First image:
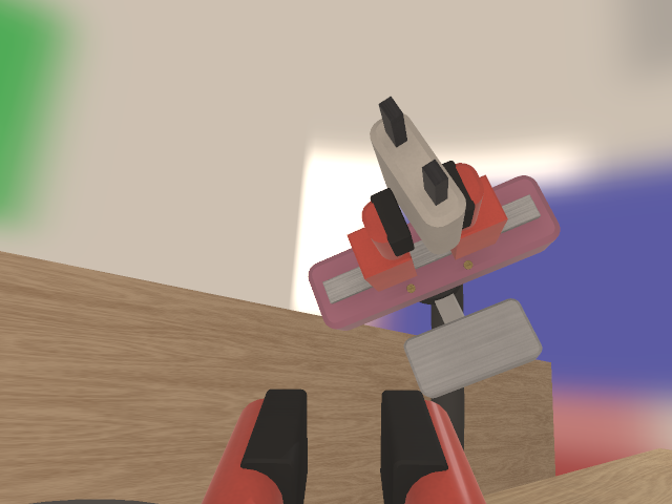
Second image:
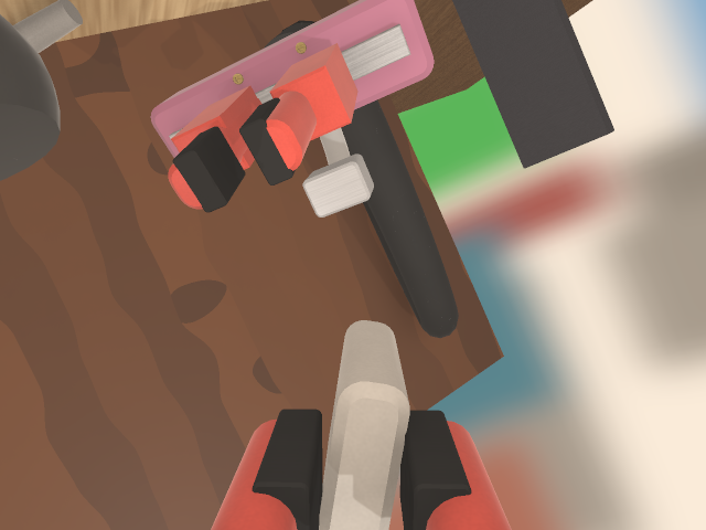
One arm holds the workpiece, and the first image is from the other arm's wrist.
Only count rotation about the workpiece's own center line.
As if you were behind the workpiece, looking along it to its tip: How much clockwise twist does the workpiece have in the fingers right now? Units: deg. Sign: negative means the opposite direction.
9
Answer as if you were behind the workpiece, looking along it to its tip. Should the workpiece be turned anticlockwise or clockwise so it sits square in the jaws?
anticlockwise
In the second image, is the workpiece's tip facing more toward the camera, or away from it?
away
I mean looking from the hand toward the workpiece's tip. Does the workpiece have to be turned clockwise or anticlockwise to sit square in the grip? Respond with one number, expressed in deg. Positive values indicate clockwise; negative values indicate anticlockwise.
-9
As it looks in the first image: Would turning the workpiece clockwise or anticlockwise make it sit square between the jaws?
clockwise
